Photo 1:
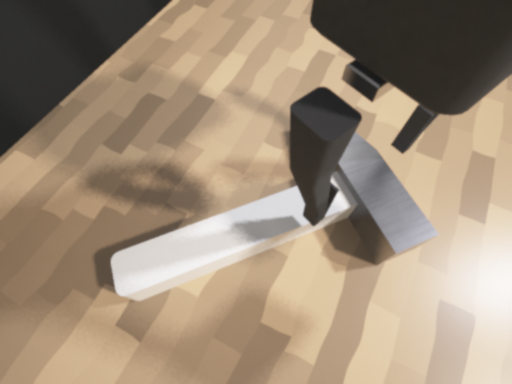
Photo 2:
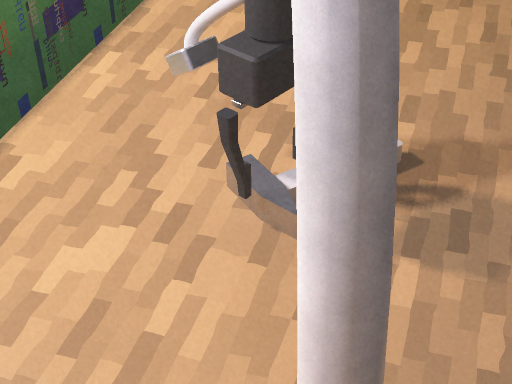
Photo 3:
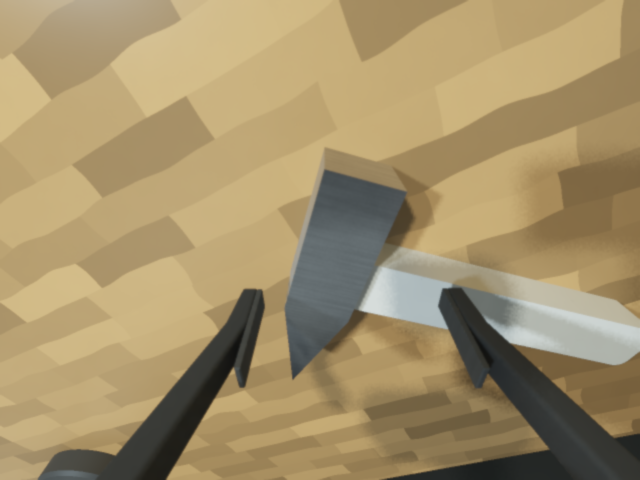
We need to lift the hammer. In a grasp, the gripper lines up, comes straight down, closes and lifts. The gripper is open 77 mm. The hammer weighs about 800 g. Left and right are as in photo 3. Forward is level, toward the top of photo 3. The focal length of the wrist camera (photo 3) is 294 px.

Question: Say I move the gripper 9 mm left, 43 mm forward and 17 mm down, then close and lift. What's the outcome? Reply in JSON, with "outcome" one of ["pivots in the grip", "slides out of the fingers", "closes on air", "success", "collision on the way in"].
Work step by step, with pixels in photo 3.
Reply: Open fingertips: (239, 192) and (426, 190)
Their height above the table: 18 mm
Way in: clear.
The fingers overlap it by 14 mm from their tips.
Width at the pads: 33 mm
Once gripped, the pads press on it about 10° from head-on.
Weight: about 800 g
Center of mass: (343, 266), 41 mm horizontally from the middle of where it's gripped
That's more twist than the pads can resist.
Answer: {"outcome": "pivots in the grip"}

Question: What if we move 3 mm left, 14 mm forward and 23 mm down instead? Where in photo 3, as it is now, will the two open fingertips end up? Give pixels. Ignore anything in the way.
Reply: (264, 243) and (423, 241)
